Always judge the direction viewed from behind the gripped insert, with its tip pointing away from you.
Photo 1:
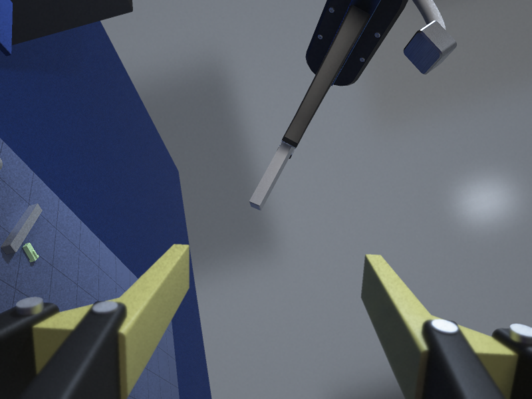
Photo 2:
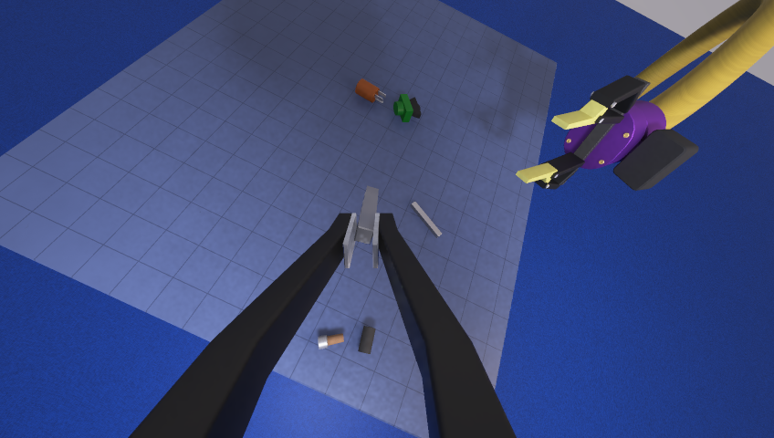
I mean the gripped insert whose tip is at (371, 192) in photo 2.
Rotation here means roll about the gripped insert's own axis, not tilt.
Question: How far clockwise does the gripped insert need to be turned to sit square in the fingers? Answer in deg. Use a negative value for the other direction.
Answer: -17
